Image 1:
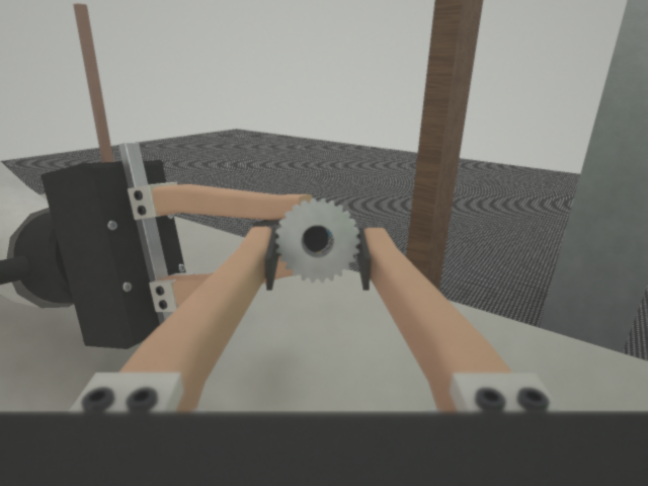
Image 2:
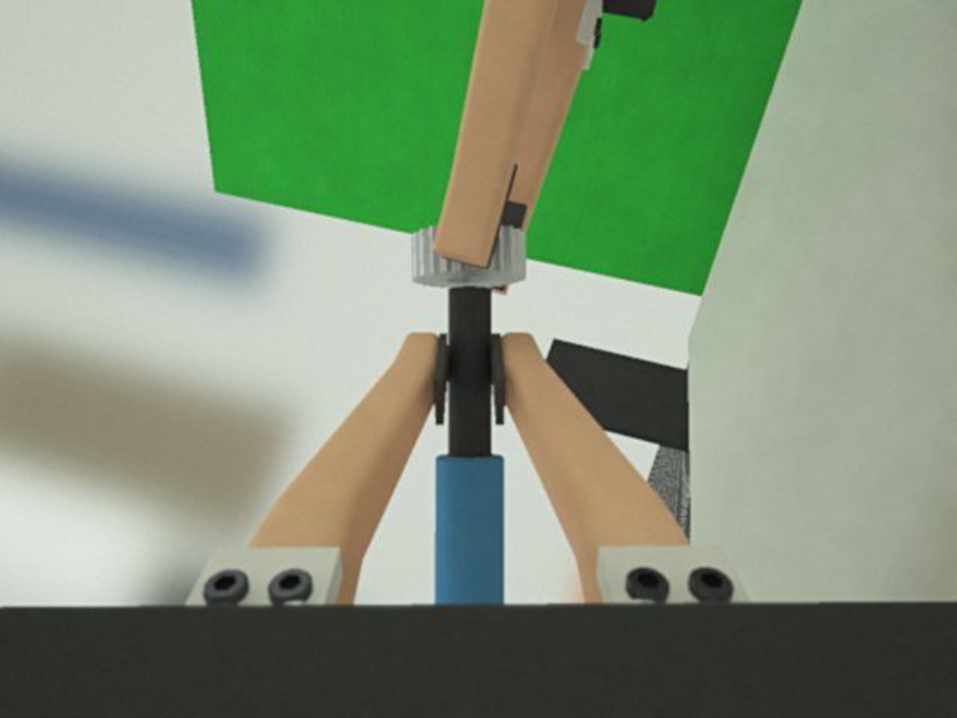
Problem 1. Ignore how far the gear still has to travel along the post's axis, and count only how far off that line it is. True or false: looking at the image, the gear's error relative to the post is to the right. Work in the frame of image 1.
True

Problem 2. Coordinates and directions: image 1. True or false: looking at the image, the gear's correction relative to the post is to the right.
False

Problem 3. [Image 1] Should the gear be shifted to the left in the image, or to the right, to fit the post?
It should be shifted to the left.
